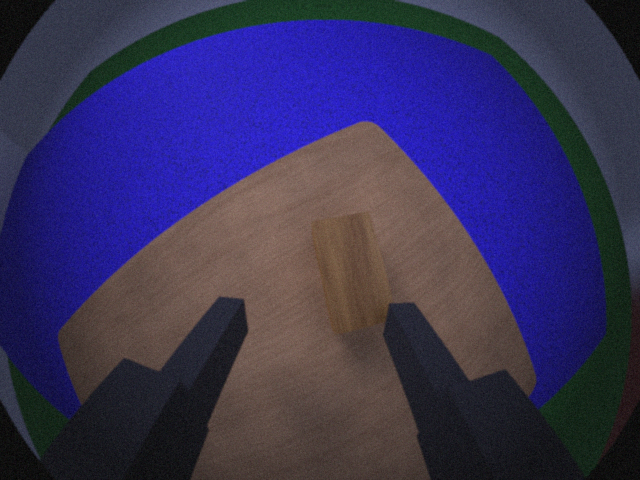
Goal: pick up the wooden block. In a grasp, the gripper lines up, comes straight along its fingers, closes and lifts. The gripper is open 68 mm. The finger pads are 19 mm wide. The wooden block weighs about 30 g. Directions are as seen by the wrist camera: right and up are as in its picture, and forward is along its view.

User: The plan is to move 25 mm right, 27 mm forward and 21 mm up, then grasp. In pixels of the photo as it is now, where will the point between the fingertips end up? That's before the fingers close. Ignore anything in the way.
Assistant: [359, 267]

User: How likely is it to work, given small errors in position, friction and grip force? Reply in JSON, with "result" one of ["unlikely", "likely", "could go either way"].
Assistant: {"result": "likely"}
